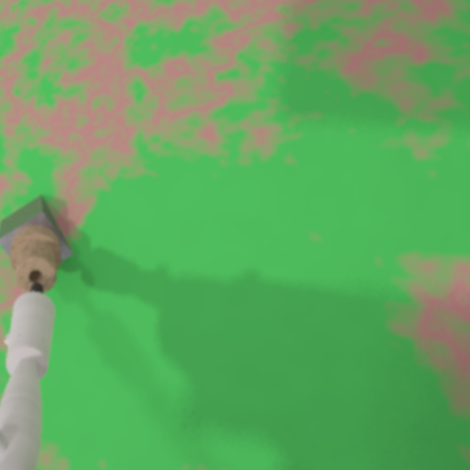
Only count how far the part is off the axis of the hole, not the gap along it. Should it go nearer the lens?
Yes
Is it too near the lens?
No
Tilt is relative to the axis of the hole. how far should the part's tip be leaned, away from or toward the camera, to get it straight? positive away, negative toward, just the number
-2°
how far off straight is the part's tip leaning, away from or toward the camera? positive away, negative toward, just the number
+2°
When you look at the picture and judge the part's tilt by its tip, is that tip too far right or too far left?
The tip is too far right.
